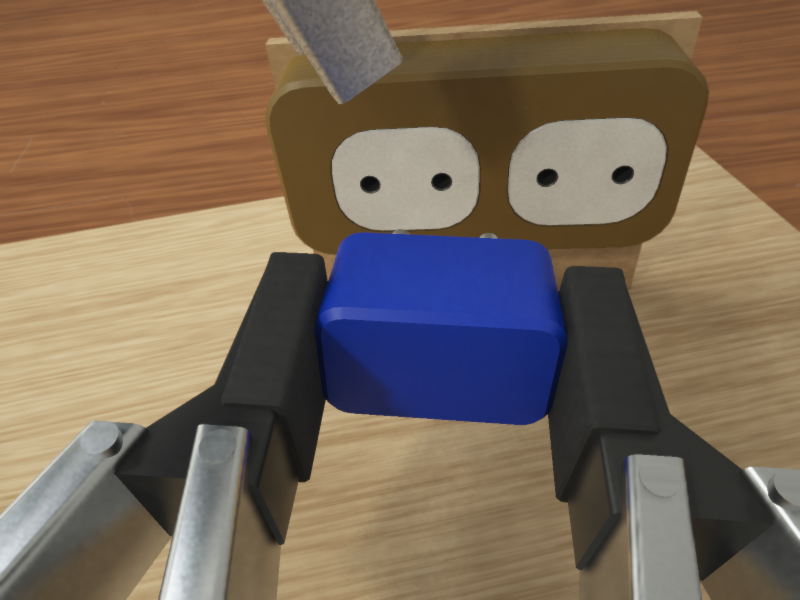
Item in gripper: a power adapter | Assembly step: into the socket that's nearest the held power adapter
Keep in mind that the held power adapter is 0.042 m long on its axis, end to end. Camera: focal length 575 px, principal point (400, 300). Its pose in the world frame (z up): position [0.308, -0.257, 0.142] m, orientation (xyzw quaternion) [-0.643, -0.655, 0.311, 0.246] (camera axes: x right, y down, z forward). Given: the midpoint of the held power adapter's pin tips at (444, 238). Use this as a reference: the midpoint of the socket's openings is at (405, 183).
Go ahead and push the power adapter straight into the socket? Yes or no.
No. Tilt the power adapter's tail end 2° to the right and 5° further from the camera, pivoting on its tip. Turn it 4° anticlockwise, as seen from its tail end. Move the power adapter 0.010 m to the left and 0.006 m further from the camera. Then push it straight in.

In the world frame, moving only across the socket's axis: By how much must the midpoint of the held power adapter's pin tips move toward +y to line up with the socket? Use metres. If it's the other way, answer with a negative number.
-0.010

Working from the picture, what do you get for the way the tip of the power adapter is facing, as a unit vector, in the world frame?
[-1.00, 0.03, -0.09]

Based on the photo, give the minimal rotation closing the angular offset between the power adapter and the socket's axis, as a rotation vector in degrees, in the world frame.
[0, 5, 2]

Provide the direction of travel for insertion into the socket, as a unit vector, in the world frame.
[-1.00, 0.00, 0.00]

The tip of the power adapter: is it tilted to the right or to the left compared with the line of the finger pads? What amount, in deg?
0°

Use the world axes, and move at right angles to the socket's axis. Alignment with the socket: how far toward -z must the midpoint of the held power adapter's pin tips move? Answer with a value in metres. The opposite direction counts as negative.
0.005

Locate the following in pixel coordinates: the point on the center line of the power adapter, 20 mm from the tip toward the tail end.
(441, 293)

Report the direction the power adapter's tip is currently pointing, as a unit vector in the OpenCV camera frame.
[0.09, -0.62, 0.78]

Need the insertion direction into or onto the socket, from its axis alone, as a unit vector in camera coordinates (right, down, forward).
[0.05, -0.69, 0.72]

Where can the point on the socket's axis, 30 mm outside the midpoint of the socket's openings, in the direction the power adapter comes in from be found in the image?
(399, 255)

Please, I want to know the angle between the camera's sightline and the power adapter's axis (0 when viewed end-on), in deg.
32

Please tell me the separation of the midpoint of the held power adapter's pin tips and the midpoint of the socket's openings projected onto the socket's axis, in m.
0.031

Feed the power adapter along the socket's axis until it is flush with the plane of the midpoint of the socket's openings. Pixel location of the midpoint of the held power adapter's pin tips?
(444, 165)
